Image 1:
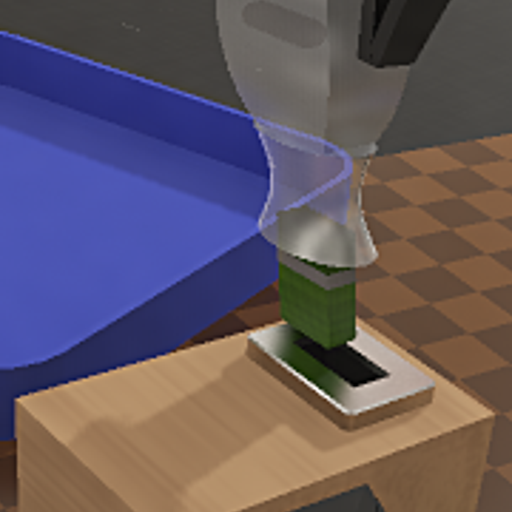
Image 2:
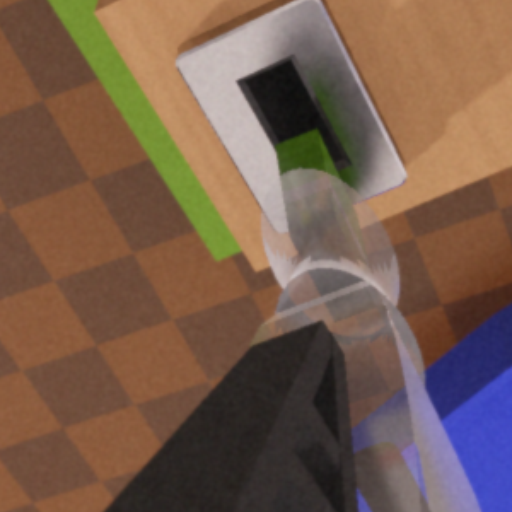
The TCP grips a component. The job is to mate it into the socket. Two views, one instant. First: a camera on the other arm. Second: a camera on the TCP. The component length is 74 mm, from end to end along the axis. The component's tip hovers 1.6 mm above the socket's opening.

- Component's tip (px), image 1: [317, 329]
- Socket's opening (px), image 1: [341, 358]
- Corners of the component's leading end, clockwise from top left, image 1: [282, 319], [308, 311], [354, 340], [327, 348]
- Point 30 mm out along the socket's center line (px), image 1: [360, 203]
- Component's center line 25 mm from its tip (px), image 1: [315, 197]
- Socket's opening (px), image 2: [295, 123]
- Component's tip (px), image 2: [316, 178]
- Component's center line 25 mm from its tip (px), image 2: [339, 295]
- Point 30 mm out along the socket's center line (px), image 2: [296, 245]
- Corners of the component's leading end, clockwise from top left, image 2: [276, 144], [316, 128], [354, 210], [316, 224]
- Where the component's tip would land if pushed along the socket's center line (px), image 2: [316, 172]
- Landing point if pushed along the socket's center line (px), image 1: [316, 337]
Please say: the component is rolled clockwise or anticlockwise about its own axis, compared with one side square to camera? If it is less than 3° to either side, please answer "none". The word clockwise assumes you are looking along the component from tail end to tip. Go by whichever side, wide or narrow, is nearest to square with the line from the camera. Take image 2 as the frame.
Anticlockwise
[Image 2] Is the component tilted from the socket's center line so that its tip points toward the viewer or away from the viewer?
Toward
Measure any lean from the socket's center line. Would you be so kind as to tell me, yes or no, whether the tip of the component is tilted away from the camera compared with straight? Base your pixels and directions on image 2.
No
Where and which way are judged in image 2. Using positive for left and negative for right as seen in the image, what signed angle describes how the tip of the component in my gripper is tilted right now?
6°
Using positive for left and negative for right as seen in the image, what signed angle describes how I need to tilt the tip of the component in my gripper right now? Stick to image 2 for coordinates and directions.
-6°
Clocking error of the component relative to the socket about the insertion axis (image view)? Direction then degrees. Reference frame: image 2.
CW 4 deg
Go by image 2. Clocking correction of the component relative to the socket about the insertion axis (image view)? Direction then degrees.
CCW 4 deg
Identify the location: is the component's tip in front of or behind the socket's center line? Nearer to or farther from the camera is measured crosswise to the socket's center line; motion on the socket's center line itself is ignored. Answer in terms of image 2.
Behind
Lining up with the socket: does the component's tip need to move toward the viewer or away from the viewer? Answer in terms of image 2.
Toward
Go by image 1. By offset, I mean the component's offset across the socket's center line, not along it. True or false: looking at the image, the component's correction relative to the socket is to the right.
True
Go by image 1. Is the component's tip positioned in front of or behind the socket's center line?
Behind
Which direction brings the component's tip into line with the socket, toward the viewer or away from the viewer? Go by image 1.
Toward
